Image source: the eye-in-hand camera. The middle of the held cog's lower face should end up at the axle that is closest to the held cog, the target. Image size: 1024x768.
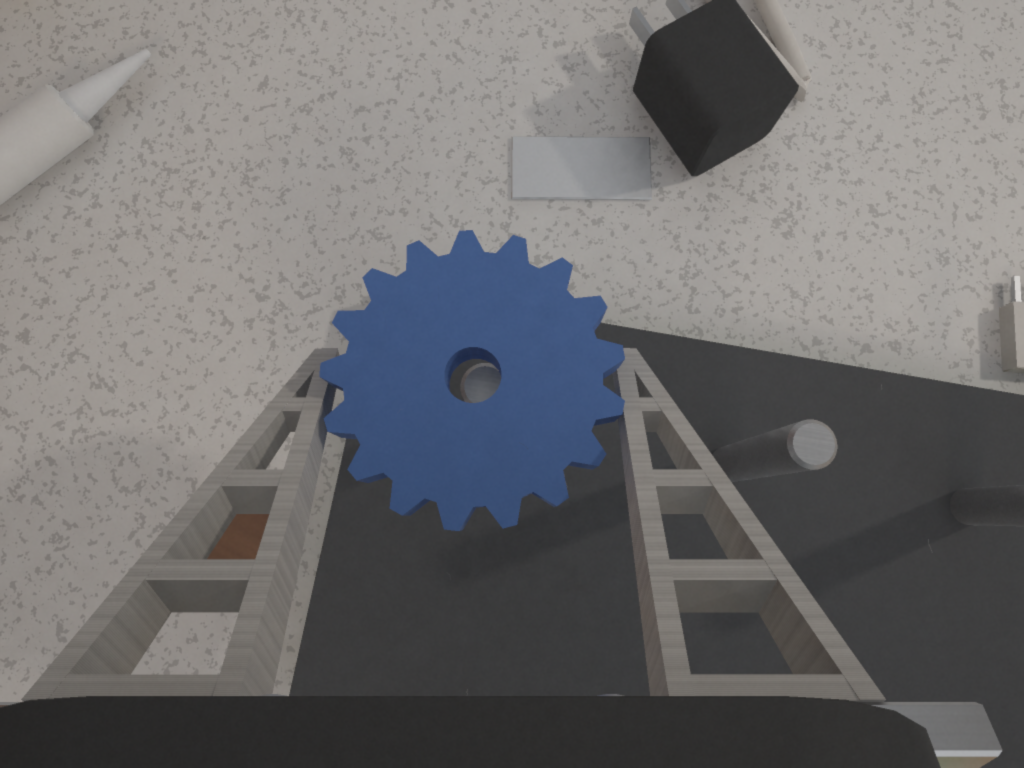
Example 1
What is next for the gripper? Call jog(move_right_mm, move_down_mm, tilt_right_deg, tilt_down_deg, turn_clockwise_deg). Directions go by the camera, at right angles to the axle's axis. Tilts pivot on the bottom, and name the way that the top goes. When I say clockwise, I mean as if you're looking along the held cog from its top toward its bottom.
jog(1.6, -0.1, 0, 0, 0)
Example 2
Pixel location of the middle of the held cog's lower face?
(476, 384)
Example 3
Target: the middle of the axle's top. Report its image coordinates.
(484, 386)
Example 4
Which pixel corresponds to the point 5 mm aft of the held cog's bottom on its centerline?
(474, 379)
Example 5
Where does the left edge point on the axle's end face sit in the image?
(464, 386)
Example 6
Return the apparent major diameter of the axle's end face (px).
41
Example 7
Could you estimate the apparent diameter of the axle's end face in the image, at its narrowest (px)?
40
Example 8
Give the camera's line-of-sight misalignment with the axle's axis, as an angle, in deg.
11
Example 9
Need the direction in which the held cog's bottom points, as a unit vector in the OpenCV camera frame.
[0.00, 0.18, 0.98]
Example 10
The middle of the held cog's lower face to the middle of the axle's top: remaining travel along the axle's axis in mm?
Hard to tell when looking along the axis: roughly 0 to 6 mm. A side view would settle it.
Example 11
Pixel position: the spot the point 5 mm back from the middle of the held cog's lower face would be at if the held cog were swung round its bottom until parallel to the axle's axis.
(474, 379)
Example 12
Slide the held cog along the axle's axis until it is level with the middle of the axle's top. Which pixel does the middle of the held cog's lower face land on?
(476, 386)
